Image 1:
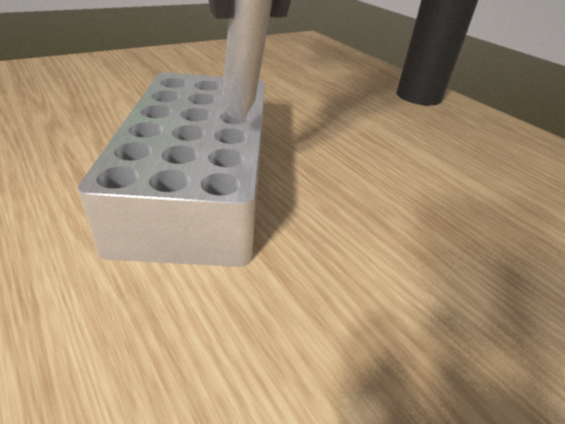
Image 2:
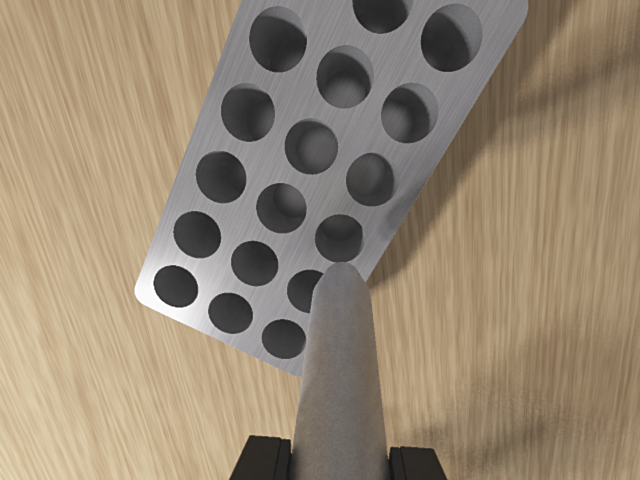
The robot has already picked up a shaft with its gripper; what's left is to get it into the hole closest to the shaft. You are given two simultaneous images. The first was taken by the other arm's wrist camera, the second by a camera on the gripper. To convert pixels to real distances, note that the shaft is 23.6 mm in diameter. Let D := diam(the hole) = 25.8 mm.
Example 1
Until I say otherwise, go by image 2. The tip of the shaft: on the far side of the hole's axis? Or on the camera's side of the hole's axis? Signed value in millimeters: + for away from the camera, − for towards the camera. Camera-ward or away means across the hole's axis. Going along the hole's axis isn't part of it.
10.4

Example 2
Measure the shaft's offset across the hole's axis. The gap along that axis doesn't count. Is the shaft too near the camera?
No

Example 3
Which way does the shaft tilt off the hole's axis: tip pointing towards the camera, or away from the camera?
Towards

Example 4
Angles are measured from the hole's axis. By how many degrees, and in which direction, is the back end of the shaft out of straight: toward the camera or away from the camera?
16°, away from the camera

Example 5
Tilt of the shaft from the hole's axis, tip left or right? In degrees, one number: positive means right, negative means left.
2

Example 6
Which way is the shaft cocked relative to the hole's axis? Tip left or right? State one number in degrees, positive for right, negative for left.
2
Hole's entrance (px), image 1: (230, 135)
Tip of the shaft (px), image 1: (237, 112)
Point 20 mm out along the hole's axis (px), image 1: (230, 112)
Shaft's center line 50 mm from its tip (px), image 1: (245, 50)
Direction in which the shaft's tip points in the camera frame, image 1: [-0.20, 0.57, 0.80]
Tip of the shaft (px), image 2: (341, 275)
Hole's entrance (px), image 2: (339, 239)
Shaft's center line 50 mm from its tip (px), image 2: (340, 374)
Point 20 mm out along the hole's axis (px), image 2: (340, 250)
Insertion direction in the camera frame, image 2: [0.06, -0.27, 0.96]
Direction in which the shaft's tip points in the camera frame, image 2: [0.07, -0.52, 0.85]
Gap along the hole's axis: 24.9 mm
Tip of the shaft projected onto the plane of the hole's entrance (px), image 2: (341, 258)
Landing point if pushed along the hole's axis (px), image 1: (236, 141)

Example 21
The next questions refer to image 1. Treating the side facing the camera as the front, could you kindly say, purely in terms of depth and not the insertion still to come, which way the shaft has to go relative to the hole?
Toward the back
